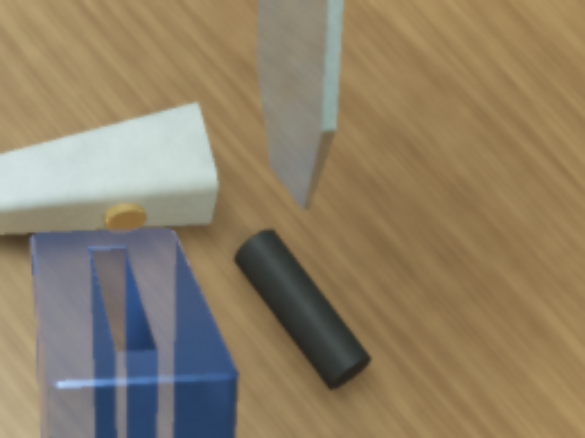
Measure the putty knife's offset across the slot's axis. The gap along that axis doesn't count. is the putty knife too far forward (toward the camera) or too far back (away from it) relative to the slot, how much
too far forward, 4.2 mm

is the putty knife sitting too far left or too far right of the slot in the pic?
too far right

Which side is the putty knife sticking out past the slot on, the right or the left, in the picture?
right

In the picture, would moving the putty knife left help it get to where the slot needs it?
Yes

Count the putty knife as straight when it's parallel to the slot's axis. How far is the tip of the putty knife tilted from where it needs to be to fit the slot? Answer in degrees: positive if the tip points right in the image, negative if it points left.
+1.7°
